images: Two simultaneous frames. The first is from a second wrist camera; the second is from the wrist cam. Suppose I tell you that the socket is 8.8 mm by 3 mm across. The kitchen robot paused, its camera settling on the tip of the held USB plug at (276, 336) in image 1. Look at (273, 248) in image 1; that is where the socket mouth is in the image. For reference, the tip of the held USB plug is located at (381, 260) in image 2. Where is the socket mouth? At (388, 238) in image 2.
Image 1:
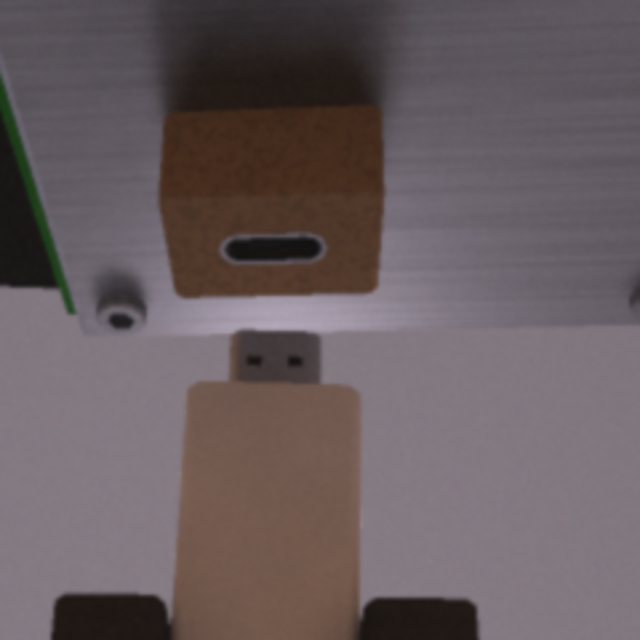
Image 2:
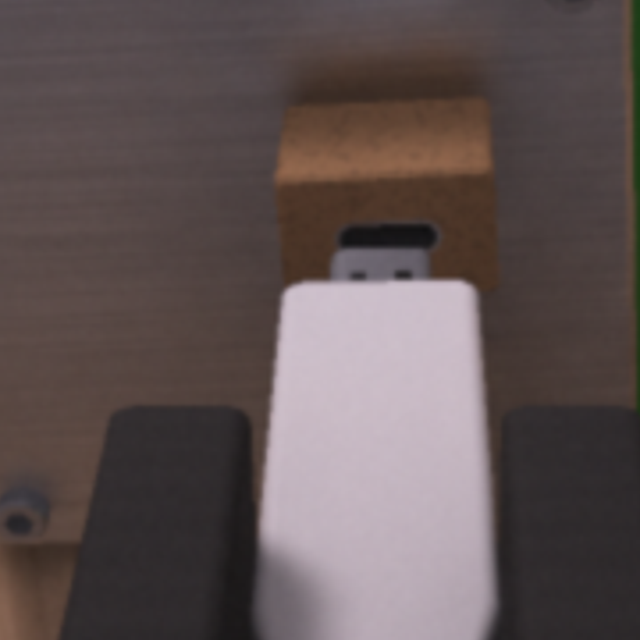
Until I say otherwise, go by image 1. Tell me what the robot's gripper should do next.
Tilt the held USB plug's tail end 4° to the near side, pivoting on its tip. Roll it 3° counterclockwise, as seen from its tail end. Move the held USB plug 3.9 mm to the near side. Then guide it straight in.
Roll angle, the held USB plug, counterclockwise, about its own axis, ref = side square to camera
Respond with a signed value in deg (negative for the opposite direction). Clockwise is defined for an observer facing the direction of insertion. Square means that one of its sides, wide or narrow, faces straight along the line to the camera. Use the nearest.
0
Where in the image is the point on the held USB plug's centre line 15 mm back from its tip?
(270, 486)
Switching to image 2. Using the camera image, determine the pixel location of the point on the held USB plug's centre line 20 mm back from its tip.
(379, 463)
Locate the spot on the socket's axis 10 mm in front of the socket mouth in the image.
(385, 331)
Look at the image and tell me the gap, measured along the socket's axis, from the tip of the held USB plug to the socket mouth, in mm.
6.6
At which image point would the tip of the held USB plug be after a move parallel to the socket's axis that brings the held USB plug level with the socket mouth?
(383, 201)
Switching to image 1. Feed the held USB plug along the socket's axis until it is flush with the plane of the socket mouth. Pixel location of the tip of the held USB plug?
(277, 278)
